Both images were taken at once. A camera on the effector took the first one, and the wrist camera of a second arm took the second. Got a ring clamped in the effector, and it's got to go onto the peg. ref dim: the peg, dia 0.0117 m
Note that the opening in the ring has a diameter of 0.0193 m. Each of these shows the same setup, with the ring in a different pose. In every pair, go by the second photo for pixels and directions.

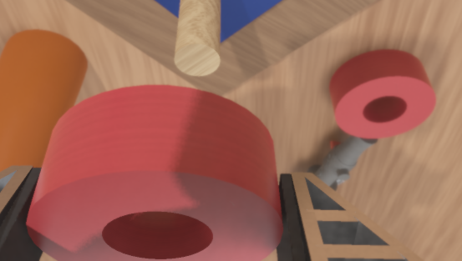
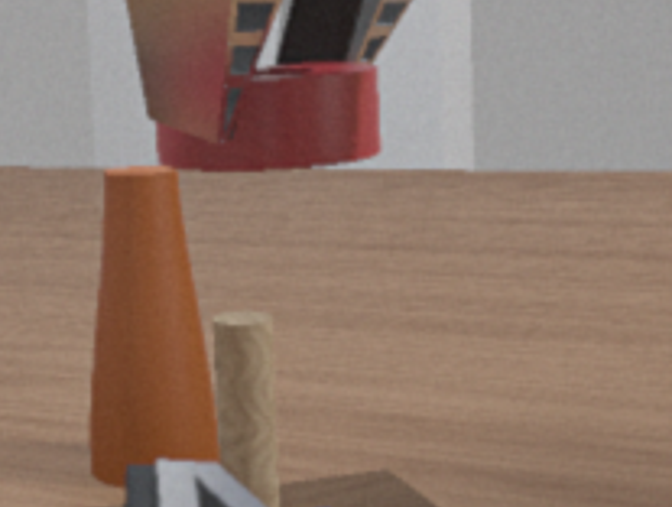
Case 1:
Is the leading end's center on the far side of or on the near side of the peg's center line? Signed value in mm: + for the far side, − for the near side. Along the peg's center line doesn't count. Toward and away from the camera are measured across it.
2.6
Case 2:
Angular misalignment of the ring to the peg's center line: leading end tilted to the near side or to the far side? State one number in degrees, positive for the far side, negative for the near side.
1
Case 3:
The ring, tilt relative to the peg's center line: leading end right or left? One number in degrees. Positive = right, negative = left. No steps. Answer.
1
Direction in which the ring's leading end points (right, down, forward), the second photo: [0.06, 0.99, 0.11]

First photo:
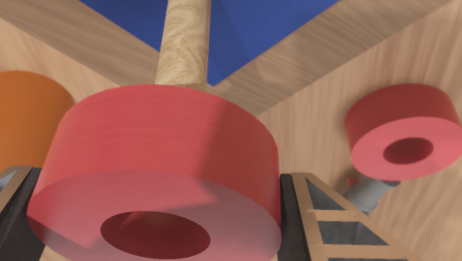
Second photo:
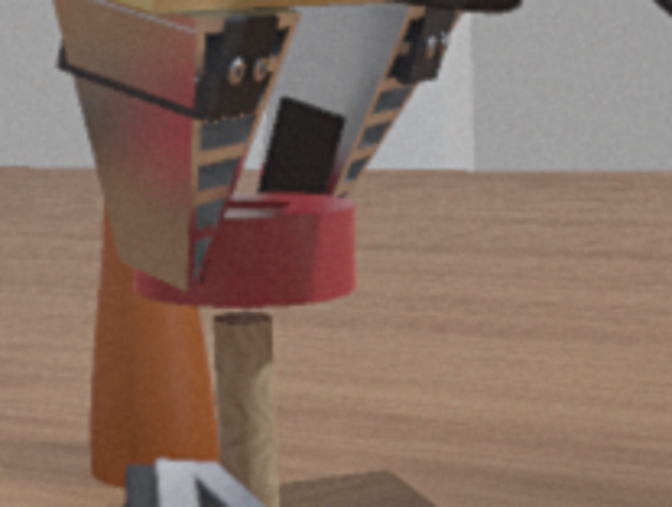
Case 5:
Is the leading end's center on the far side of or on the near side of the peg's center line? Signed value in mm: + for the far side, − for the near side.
0.6
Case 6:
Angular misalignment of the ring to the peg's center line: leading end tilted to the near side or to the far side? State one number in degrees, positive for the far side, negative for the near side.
-2
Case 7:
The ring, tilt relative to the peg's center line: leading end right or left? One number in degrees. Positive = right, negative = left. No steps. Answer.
-1
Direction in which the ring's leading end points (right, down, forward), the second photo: [0.03, 1.00, 0.07]

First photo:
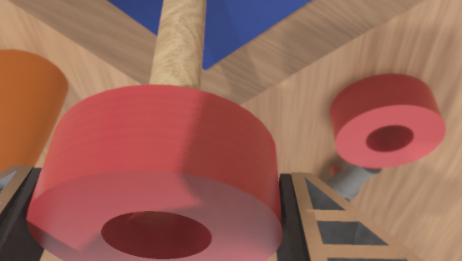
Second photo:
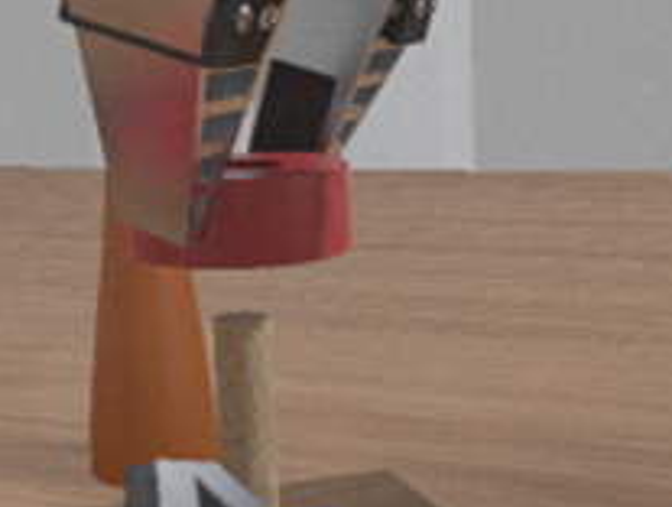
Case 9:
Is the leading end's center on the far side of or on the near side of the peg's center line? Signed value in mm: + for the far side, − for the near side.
0.0
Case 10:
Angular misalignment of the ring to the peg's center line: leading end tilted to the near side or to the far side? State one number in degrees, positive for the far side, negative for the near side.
0
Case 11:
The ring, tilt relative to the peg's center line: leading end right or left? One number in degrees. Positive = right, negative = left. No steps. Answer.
0
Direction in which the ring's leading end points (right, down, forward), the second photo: [0.05, 0.99, 0.10]

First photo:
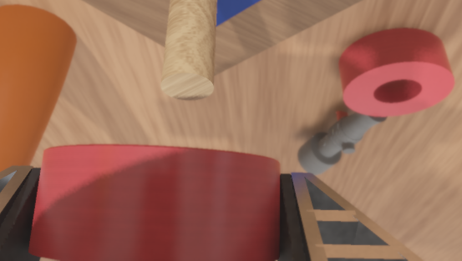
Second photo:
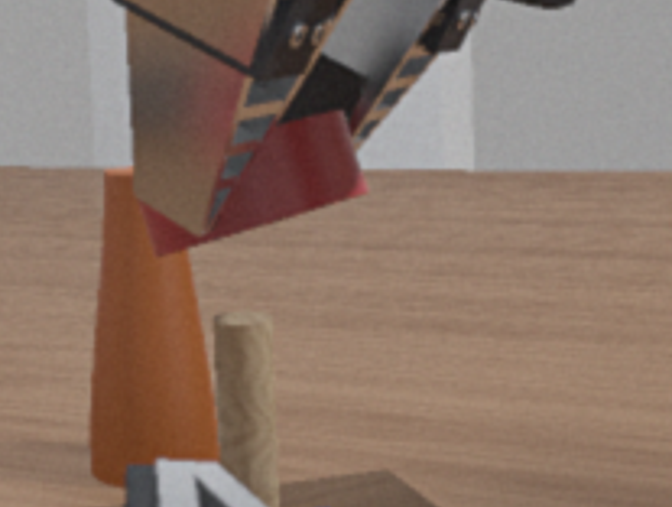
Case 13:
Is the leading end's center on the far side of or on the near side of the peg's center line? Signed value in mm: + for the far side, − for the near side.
1.1
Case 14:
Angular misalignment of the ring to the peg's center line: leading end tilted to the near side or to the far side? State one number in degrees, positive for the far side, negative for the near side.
-9
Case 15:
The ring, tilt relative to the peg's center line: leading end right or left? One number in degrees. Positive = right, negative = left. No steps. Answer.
15
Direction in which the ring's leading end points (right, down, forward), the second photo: [0.29, 0.95, -0.08]

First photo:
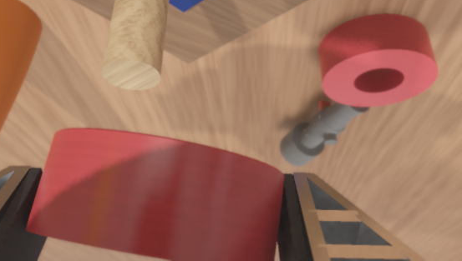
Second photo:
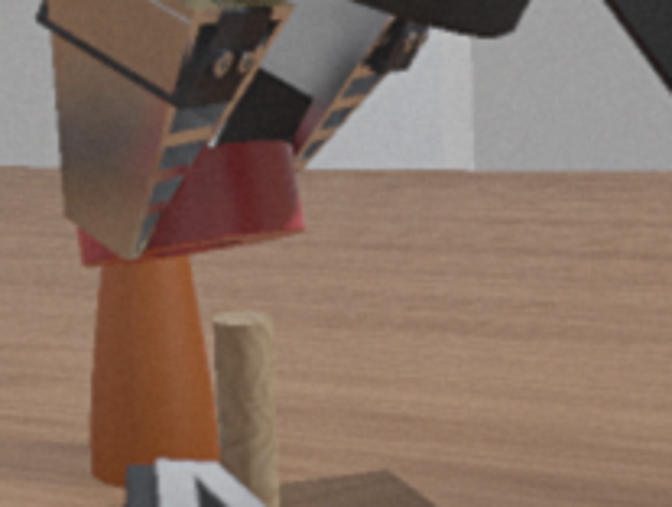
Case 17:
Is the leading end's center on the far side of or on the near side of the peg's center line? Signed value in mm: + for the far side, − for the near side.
-5.3
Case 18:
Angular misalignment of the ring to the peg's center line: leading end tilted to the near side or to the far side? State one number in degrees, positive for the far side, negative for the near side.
-13
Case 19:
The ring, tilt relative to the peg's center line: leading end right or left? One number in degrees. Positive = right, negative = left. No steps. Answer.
7
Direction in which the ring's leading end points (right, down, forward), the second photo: [0.16, 0.98, -0.14]

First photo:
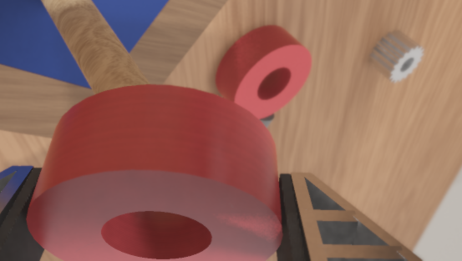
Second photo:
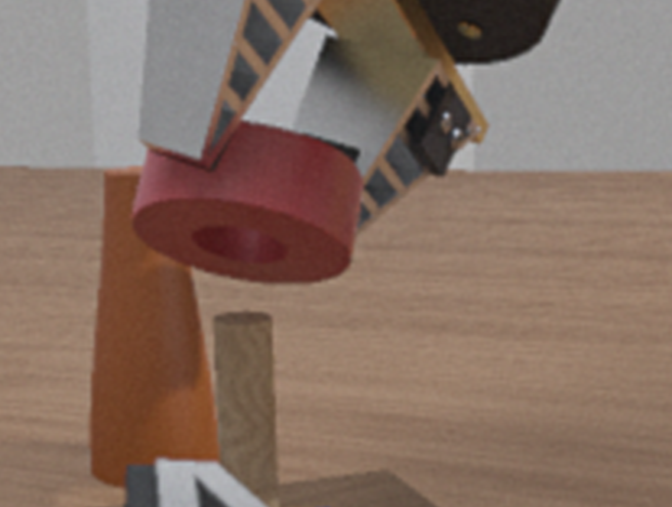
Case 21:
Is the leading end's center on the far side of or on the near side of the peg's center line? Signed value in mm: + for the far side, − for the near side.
-0.3
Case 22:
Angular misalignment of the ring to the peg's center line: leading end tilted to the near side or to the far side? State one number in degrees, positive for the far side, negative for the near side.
-31
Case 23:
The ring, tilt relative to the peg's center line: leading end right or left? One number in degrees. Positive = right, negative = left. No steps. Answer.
-12
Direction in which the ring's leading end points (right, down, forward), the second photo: [-0.22, 0.90, -0.39]
